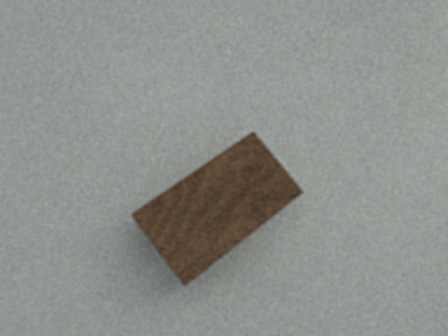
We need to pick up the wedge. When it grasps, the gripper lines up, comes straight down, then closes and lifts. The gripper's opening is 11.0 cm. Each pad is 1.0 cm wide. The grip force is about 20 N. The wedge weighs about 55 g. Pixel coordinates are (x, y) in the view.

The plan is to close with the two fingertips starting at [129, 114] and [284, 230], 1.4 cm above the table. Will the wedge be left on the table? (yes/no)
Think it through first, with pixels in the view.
Way in: clear.
The fingers overlap it by 0.9 cm from their tips.
Width at the pads: 4.5 cm
Once gripped, the pads press on it head-on.
Weight: about 55 g
Center of mass: [203, 218], 2.2 cm horizontally from the middle of where it's gripped
The pads can hold that.
Answer: no
